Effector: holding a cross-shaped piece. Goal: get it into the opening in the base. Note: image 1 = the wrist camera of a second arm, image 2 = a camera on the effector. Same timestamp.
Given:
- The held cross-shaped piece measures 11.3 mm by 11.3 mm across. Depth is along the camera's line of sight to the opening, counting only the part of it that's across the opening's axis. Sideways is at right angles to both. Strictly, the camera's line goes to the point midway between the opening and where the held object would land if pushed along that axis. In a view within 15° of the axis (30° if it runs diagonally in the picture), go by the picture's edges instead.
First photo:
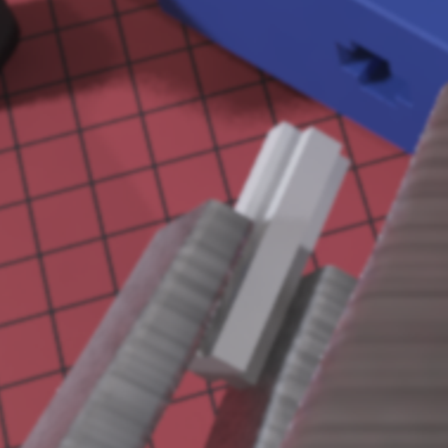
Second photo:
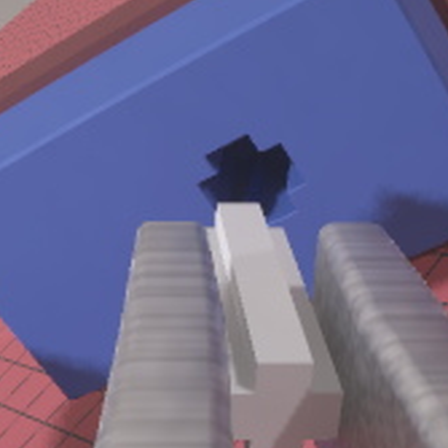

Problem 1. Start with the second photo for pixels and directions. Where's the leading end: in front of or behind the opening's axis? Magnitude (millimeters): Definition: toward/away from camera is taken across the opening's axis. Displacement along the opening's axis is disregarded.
0.5 mm behind

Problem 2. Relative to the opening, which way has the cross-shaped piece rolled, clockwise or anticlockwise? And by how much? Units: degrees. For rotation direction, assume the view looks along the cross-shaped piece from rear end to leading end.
35° clockwise

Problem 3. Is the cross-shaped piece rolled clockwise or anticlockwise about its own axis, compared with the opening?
clockwise

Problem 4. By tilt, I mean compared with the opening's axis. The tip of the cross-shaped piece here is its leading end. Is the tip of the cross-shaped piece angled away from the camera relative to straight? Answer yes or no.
yes

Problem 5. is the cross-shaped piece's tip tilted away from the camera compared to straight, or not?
yes
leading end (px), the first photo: (310, 146)
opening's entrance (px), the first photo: (374, 74)
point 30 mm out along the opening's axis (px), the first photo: (251, 224)
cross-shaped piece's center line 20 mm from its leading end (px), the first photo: (258, 263)
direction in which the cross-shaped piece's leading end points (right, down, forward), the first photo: [0.30, -0.86, 0.42]
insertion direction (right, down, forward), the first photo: [0.54, -0.76, 0.37]
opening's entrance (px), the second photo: (251, 183)
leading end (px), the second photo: (235, 247)
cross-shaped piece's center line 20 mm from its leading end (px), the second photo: (257, 327)
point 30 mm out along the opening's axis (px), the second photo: (225, 318)
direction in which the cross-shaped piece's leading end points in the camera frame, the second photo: [0.00, -0.49, 0.87]
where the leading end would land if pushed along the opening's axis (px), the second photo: (247, 186)
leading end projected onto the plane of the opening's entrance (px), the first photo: (370, 72)
